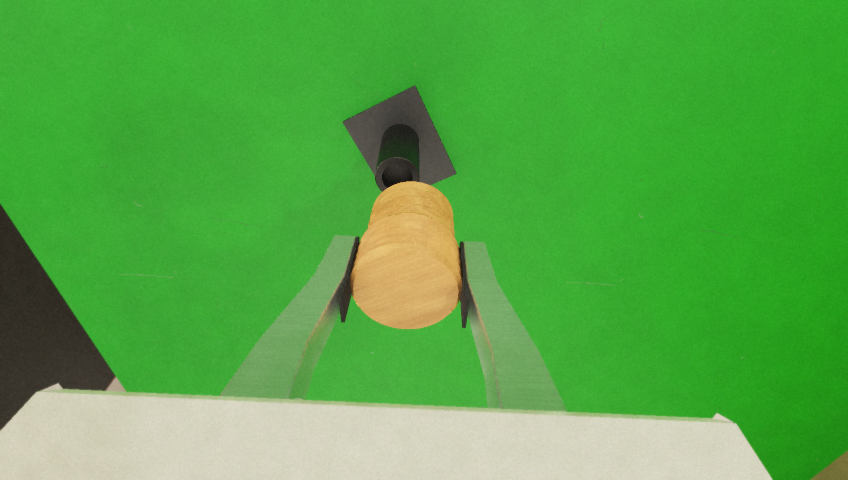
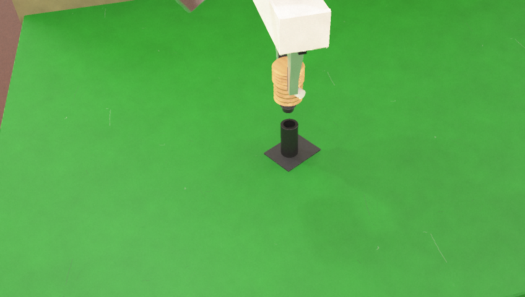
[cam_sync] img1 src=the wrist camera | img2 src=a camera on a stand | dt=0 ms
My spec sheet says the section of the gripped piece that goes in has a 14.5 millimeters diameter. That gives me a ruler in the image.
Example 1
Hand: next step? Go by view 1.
Tilt the gripped piece's rear end 2° right, pivoting on its leading end. Shift the gripped piece 8.7 mm left and 0.7 mm towards the camera. Then push it straight in.
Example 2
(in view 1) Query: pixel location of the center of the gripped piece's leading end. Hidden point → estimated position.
(414, 195)
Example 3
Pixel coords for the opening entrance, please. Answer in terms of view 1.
(397, 178)
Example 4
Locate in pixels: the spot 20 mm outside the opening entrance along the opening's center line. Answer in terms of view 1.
(395, 198)
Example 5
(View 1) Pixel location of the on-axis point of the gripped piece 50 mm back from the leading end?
(408, 262)
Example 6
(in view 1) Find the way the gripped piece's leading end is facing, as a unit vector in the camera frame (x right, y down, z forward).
[0.02, -0.58, 0.82]
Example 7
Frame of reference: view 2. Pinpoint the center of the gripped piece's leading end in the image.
(288, 109)
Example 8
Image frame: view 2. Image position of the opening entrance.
(289, 123)
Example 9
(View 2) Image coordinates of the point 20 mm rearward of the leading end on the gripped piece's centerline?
(288, 96)
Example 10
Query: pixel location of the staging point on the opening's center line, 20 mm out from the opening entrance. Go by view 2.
(289, 111)
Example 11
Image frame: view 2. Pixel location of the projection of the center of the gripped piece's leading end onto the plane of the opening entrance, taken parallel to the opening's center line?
(288, 119)
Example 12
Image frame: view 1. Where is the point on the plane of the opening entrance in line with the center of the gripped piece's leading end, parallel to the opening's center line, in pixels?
(414, 180)
